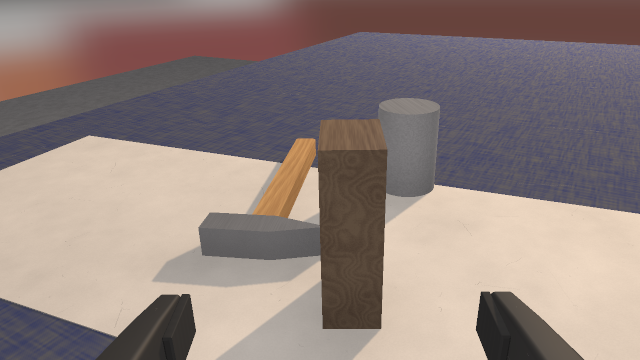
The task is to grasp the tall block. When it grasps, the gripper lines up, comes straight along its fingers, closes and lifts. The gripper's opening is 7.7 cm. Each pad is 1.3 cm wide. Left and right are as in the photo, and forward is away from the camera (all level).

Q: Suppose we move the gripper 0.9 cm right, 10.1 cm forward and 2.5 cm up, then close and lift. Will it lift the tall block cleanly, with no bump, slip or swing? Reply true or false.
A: false

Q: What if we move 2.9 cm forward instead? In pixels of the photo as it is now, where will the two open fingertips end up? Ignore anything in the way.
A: (214, 253) and (450, 250)

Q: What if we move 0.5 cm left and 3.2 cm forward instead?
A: (200, 250) and (433, 247)
